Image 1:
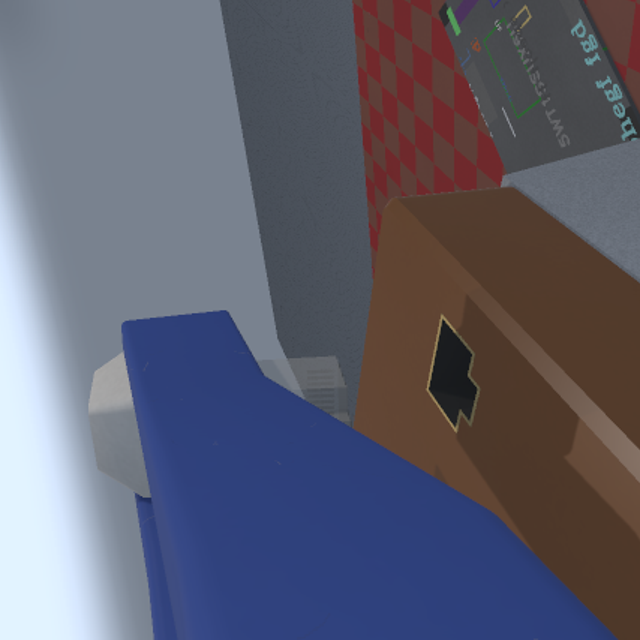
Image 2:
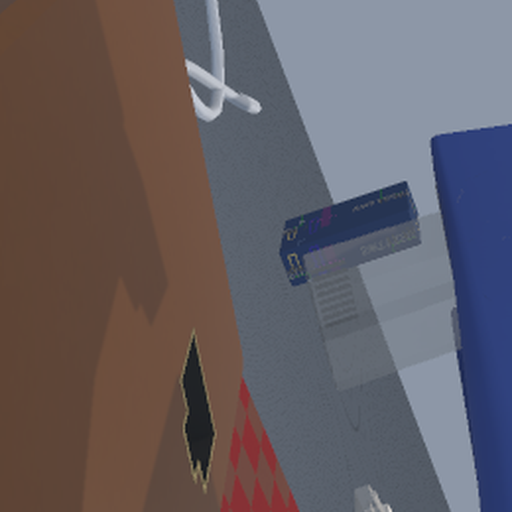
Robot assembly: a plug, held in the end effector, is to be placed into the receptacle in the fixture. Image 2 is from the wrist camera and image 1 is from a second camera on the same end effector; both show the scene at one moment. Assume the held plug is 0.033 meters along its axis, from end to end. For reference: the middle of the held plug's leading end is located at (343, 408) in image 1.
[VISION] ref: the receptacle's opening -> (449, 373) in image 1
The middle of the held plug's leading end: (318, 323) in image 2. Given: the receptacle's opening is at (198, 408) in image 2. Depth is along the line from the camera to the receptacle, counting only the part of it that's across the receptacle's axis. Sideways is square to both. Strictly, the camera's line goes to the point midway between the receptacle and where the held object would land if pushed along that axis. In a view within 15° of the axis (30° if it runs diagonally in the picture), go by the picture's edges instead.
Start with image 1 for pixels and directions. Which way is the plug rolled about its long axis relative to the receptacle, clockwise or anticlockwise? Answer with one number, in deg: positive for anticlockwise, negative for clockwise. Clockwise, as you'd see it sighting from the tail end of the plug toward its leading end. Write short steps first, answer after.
Across its leading end, its midline runs from (342, 370) to (343, 443)
Matched to the receptacle, that would run from (343, 374) to (342, 439)
So it's rolled about 6° anticlockwise
So: 6
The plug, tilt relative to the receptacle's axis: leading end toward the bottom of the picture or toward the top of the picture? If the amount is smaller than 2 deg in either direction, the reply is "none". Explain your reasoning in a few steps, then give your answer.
Leading end at (343, 408)
30 mm back along its center line: (115, 418)
If it were straight, that would be at (114, 435)
The difference has a component of 15.9 px toward the top of the picture
At about 8.0 px/mm, that's 15.9 / 8.0 = 2.0 mm
Its tail end leans asin(2.0 / 30) = 4° that way, so its leading end points toward the bottom of the picture
So: Down
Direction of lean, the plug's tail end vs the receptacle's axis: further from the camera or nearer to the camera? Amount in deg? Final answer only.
10 deg further
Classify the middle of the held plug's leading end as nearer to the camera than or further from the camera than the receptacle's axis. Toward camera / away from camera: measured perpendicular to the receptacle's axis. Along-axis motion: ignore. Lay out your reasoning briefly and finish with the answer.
Image 1: leading end at (343, 408), receptacle at (449, 373)
Image 2: leading end at (318, 323), receptacle at (198, 408)
Let g be the gap along the axis, d the offset away from image 1's camera, and s the offset downward in image 1
s ≈ 2.7 mm
In image 1 it looks 13.6 mm out along the axis: 0.89 g + 0.45 d - 0.01 s = 13.6
In image 2 it looks -5.9 mm across the axis (down is positive): -0.99 d - 0.1 s = -5.9
Solving: g = 12.4 mm, d = 5.7 mm
So: Further
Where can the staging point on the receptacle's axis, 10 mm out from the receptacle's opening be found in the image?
(372, 382)
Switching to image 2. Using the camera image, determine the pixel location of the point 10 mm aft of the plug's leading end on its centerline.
(416, 290)
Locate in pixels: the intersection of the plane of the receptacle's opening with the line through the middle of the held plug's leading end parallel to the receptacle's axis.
(191, 343)
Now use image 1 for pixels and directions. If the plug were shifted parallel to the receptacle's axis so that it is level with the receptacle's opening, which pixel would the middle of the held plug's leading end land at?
(434, 397)
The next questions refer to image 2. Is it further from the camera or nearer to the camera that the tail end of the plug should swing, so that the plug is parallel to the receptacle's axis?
Nearer
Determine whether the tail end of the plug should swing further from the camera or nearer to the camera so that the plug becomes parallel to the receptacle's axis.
Nearer
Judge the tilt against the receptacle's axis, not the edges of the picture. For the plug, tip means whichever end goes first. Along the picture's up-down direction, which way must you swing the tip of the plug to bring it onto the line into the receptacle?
Upward
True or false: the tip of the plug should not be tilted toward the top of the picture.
False
